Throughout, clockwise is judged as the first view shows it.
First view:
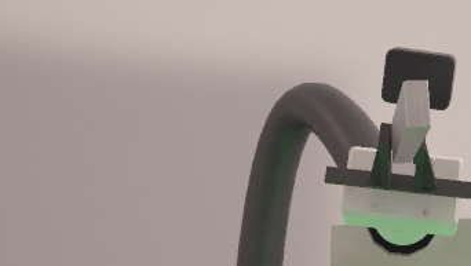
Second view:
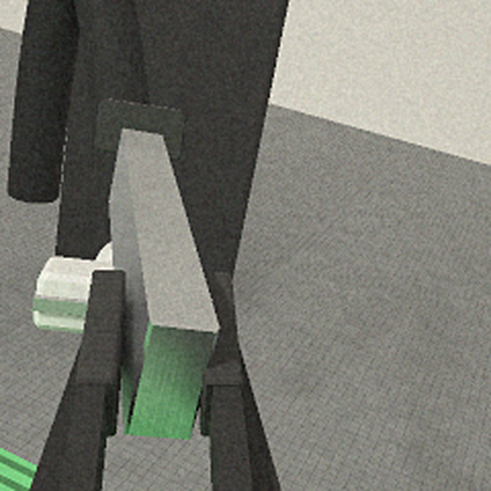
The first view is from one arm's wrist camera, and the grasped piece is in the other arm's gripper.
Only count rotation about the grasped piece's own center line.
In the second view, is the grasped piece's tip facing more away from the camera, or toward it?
Away
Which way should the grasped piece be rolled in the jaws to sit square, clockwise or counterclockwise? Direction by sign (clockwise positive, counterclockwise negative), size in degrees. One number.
10.0
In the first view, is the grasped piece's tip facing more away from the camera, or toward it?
Toward
